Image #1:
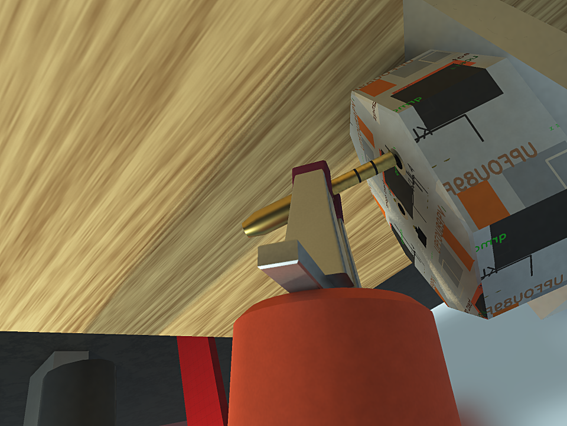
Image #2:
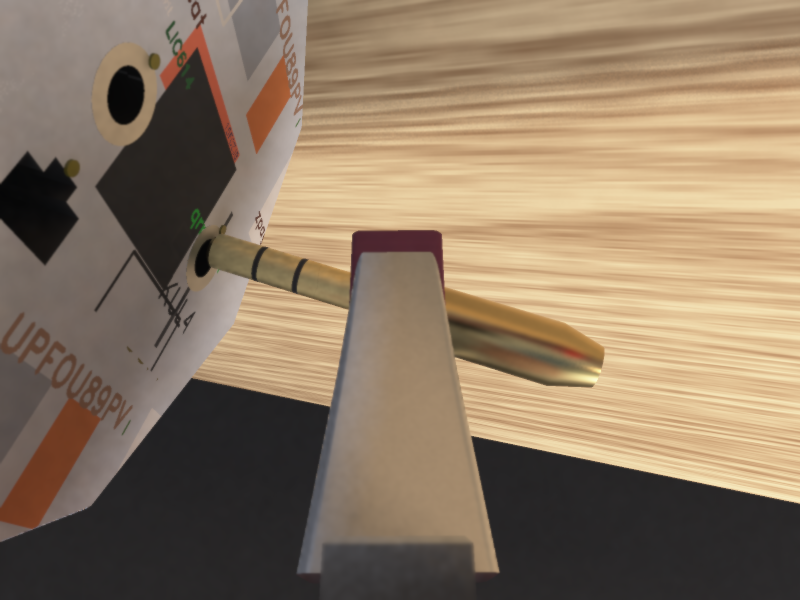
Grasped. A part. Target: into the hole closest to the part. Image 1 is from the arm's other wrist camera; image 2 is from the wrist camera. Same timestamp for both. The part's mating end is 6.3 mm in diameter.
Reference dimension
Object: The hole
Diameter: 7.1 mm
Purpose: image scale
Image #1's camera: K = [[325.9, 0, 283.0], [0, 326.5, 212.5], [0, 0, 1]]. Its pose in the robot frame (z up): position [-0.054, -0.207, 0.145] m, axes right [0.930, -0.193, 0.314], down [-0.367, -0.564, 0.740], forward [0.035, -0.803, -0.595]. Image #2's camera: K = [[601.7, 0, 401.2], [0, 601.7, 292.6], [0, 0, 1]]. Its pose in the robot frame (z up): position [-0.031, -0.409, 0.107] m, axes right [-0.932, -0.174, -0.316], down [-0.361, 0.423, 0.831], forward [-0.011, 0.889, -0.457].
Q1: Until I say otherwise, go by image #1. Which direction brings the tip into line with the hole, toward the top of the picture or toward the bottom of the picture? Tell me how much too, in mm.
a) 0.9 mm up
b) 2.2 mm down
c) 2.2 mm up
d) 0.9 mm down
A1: b
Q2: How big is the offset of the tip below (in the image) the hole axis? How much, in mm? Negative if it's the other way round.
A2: -2.2
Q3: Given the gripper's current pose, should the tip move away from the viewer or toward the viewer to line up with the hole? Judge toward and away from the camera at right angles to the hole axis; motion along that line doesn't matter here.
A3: toward
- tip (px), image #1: [394, 157]
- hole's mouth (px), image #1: [397, 161]
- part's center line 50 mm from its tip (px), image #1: [286, 210]
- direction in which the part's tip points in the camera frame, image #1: [0.90, -0.44, -0.09]
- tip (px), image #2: [212, 249]
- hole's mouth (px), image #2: [205, 258]
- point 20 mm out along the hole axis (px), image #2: [310, 291]
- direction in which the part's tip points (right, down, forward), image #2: [-0.95, -0.29, 0.11]
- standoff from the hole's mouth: 0.2 mm
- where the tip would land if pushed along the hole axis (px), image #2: [212, 249]
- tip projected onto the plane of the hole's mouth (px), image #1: [394, 157]
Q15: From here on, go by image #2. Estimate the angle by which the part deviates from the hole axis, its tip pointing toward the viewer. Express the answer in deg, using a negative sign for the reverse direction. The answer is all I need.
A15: 0
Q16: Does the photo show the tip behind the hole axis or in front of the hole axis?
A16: behind
